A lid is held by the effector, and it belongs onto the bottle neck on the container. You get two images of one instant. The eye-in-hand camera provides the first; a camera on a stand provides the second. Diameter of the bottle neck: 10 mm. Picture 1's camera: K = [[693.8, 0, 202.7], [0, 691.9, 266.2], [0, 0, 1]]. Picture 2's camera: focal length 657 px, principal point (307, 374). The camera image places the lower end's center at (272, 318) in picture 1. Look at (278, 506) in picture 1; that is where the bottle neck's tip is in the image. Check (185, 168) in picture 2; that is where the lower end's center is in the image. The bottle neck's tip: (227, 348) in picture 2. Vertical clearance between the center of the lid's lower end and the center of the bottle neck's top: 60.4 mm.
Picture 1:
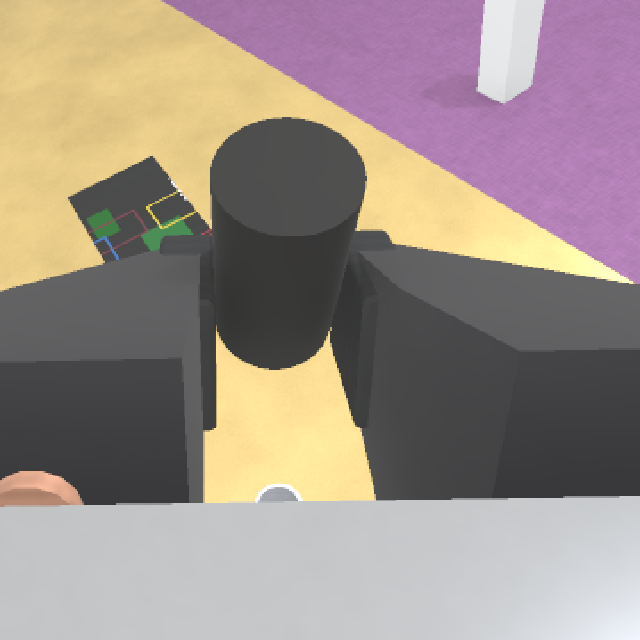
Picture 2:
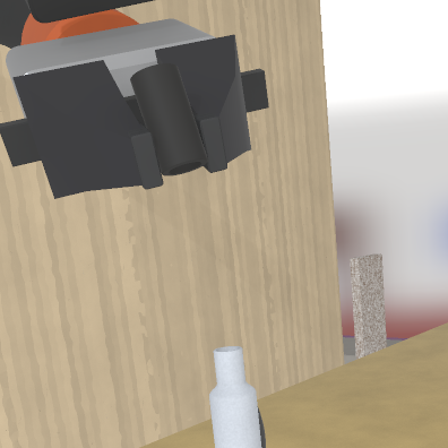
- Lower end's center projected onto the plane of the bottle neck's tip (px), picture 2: (206, 352)
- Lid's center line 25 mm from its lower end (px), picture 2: (159, 89)

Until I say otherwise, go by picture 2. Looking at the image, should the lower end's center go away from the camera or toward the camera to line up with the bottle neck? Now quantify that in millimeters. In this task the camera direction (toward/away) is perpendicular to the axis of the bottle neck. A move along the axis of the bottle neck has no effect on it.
Away, 2 mm

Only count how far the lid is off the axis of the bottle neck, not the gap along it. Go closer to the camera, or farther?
Farther.

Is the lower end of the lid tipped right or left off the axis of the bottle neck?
Right

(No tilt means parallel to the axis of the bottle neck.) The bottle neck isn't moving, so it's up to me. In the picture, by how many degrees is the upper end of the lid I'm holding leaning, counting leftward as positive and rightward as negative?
12°
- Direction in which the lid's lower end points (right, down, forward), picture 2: [0.30, 0.94, 0.14]

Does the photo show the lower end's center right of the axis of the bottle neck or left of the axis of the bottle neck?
Left
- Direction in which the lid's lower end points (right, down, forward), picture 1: [0.03, 0.55, 0.84]

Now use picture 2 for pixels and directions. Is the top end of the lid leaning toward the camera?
No

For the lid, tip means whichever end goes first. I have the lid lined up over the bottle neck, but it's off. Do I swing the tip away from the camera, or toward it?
Away from the camera.
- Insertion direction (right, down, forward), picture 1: [0.21, 0.66, 0.72]
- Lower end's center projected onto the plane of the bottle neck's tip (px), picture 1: (315, 501)
